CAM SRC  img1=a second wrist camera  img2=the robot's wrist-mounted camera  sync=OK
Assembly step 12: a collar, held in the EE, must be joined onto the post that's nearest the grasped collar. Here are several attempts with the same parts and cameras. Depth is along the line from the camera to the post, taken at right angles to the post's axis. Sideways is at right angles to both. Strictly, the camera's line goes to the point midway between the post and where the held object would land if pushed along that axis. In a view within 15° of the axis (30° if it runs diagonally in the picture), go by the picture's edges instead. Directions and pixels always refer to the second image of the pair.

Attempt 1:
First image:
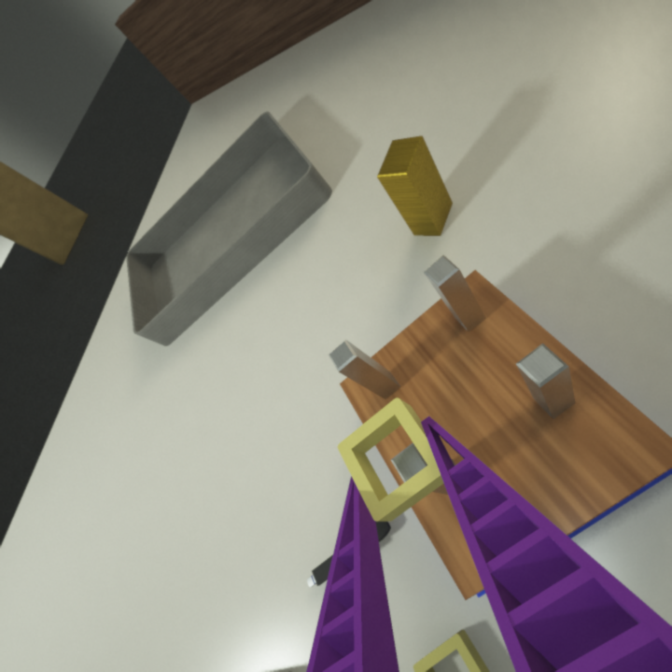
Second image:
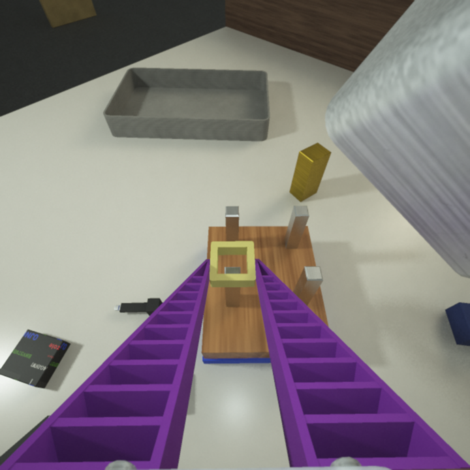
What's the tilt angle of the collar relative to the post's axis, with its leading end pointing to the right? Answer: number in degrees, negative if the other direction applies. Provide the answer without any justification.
0.0
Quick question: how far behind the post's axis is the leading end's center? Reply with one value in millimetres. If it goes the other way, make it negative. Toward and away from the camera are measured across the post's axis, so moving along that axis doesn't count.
0.0
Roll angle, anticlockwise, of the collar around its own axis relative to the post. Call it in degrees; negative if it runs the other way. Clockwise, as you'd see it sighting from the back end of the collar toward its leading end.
0.0
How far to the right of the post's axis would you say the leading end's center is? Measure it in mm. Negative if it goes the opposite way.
0.0
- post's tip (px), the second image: (232, 273)
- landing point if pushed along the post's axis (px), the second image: (232, 273)
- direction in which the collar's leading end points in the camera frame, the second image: [0.00, 0.57, 0.82]

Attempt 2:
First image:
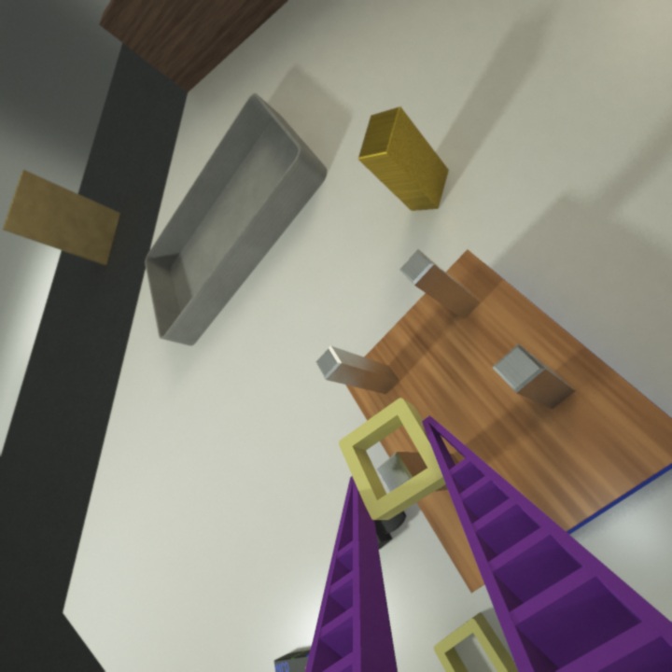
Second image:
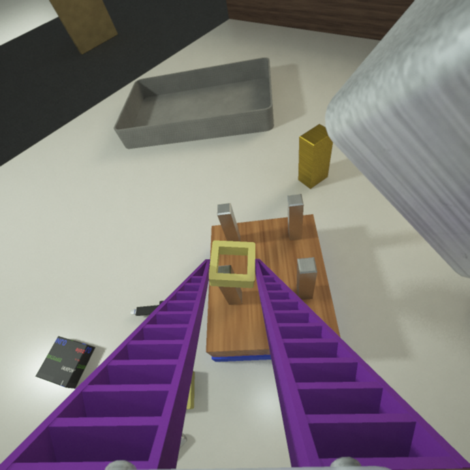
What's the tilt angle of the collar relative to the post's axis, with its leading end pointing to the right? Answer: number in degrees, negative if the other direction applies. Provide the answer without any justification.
-10.0
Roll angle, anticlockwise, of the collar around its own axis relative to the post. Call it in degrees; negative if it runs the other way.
-3.7
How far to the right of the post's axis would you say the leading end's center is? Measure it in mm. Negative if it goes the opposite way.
+7.0
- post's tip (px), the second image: (222, 272)
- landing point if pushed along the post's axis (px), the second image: (234, 271)
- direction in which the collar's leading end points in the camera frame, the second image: [0.00, 0.57, 0.82]

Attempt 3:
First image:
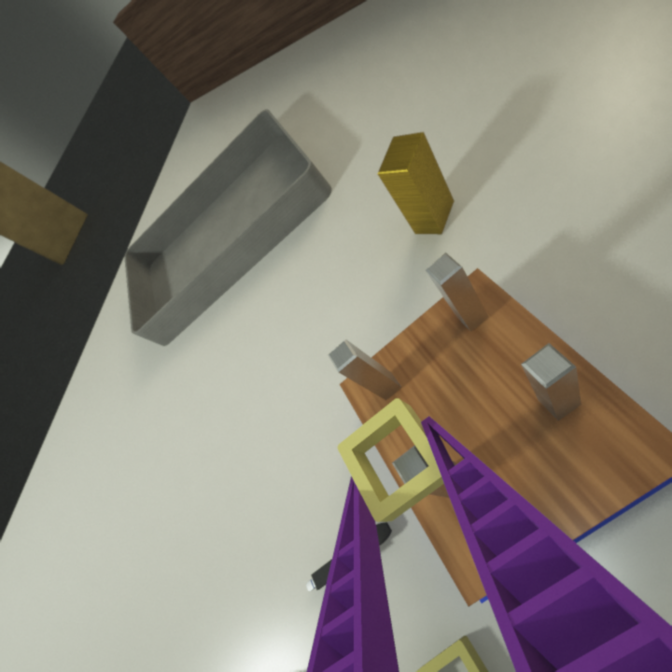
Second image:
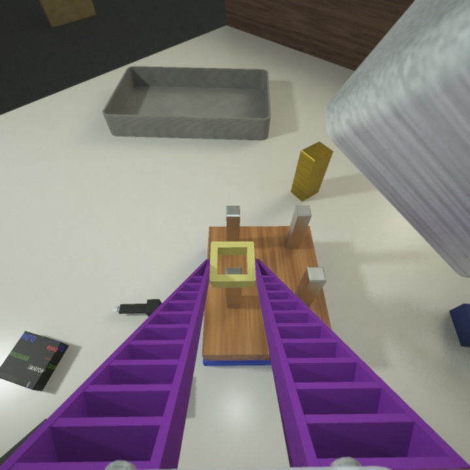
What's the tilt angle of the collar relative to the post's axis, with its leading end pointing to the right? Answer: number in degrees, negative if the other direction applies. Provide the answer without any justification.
-0.3
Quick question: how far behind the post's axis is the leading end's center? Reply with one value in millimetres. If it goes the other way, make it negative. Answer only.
+2.2
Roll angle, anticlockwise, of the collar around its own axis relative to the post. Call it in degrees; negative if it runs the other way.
0.0
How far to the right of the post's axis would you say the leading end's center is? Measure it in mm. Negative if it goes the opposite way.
-0.8
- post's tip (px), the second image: (233, 274)
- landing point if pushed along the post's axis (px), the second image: (232, 271)
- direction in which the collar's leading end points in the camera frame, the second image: [-0.01, 0.54, 0.84]

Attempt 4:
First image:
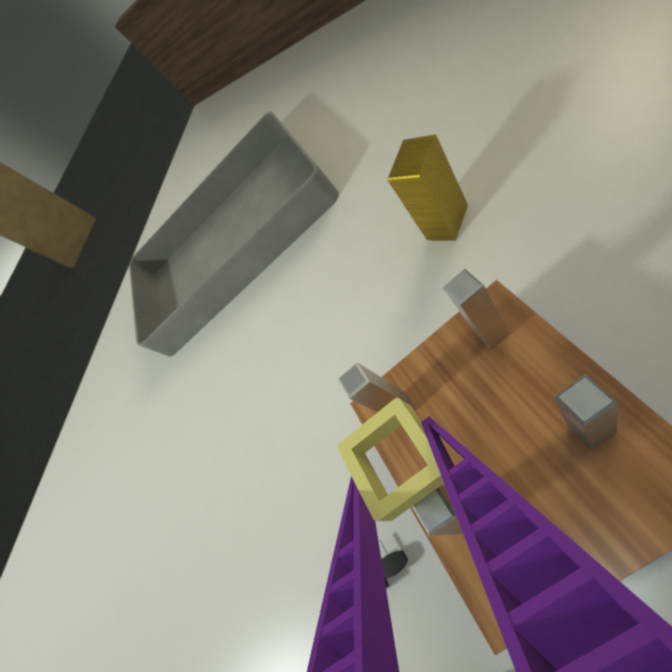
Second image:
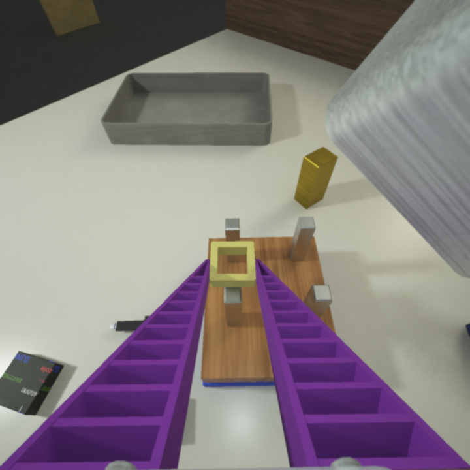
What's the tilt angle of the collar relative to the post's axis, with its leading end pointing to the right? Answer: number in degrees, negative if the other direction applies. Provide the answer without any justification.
-1.4
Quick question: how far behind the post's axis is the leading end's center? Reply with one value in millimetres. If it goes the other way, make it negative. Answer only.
+16.7
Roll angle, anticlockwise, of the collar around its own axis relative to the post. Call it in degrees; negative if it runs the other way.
0.0
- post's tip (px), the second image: (232, 294)
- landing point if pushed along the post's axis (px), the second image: (232, 269)
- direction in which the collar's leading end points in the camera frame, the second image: [0.00, 0.57, 0.82]

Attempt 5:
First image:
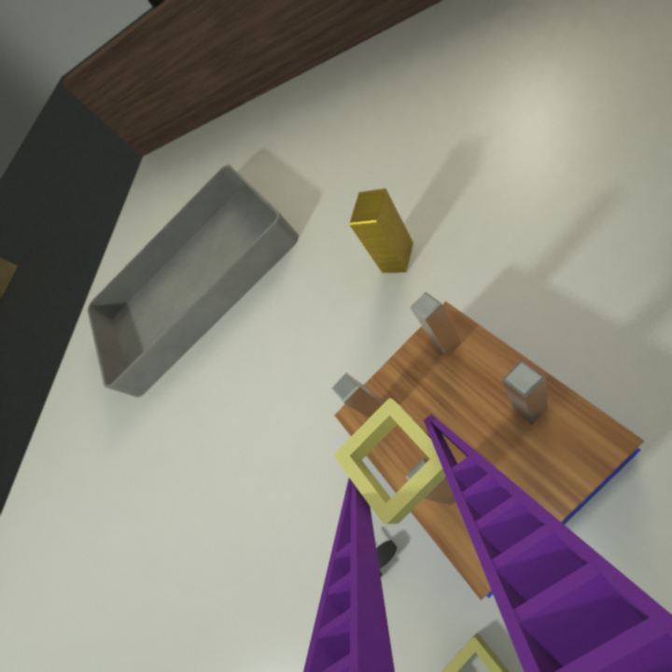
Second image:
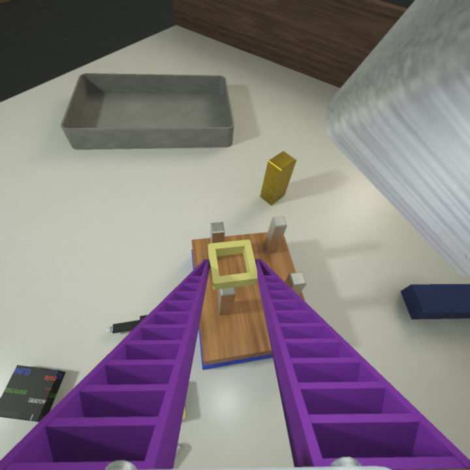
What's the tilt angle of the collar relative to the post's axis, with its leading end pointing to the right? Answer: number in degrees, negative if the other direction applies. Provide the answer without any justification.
0.0
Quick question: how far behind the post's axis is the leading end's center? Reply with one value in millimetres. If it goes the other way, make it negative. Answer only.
+1.6
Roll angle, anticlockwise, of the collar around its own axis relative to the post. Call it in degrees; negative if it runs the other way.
0.0
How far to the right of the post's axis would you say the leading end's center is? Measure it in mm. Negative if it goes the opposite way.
+0.8
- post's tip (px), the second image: (227, 287)
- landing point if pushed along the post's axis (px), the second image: (228, 285)
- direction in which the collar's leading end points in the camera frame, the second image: [-0.07, 0.55, 0.83]

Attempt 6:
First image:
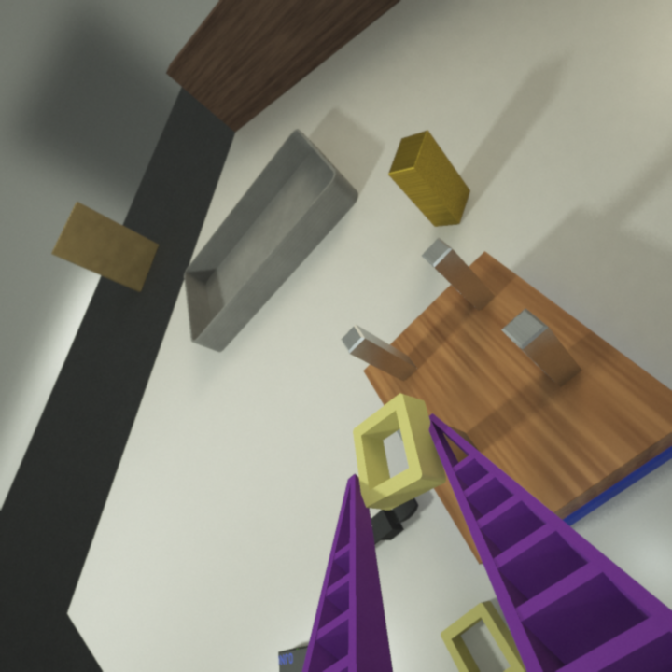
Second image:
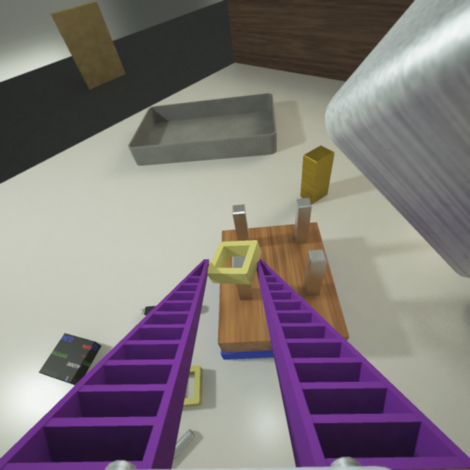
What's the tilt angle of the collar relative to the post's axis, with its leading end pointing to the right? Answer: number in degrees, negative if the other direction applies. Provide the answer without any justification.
+10.3
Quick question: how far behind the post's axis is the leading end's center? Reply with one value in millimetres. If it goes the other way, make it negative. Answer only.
-13.7
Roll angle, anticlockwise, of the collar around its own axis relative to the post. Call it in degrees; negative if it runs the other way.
-15.5
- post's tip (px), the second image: (239, 261)
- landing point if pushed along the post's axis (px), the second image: (239, 278)
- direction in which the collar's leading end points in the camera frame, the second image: [0.33, 0.73, 0.60]
